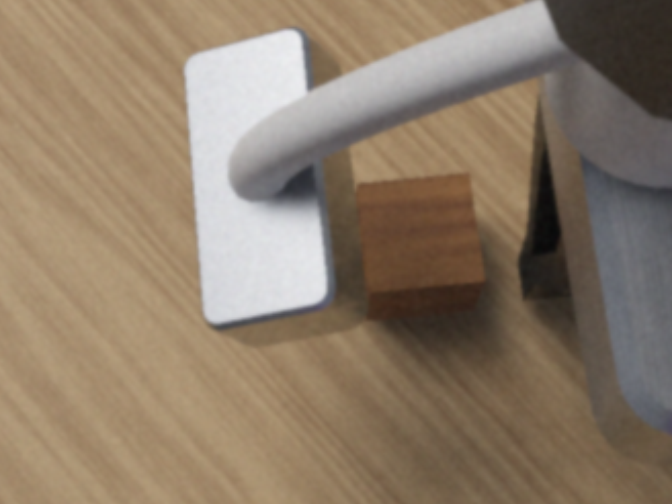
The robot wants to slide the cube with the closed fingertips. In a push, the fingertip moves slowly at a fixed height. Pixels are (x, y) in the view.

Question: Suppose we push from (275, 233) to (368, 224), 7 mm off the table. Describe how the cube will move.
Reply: It slides, and turns clockwise by about 5° (seen from above).
